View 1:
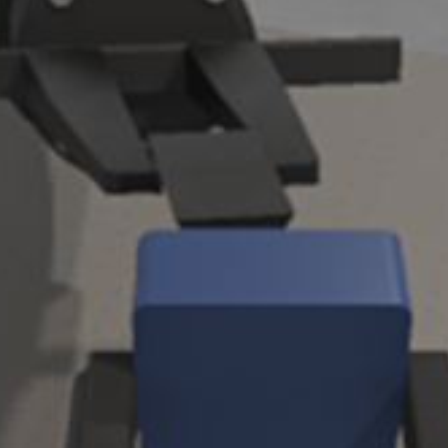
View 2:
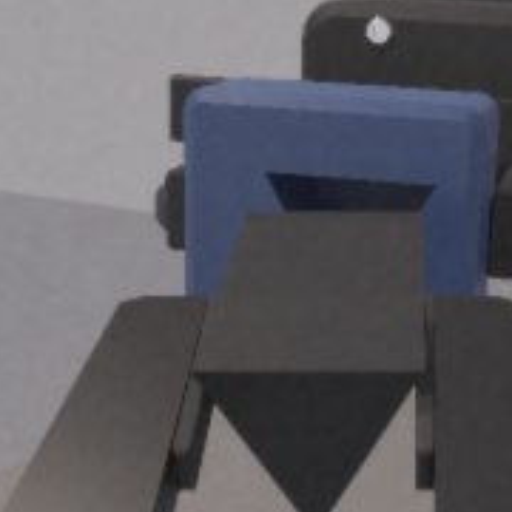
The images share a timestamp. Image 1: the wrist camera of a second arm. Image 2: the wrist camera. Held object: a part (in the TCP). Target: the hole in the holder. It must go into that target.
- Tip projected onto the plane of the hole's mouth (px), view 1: (235,308)
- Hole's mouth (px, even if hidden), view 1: (248,308)
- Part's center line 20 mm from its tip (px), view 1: (212,190)
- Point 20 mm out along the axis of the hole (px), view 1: (247,218)
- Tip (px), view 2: (337,258)
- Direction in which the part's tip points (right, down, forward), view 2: [0.00, -0.45, 0.89]
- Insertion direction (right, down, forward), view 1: [0.00, 0.68, -0.73]
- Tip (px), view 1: (234,248)
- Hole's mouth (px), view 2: (347,228)
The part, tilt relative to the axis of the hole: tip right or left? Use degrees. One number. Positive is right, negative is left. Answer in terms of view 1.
+10
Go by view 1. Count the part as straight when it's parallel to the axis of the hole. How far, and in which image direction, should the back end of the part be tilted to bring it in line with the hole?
10° to the right
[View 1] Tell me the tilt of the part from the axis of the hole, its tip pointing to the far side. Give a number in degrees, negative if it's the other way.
-11
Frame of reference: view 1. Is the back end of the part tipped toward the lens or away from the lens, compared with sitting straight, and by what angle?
Away from the lens, 11°
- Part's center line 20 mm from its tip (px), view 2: (321,356)
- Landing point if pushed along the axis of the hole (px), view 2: (364,231)
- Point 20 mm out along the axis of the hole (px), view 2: (300,271)
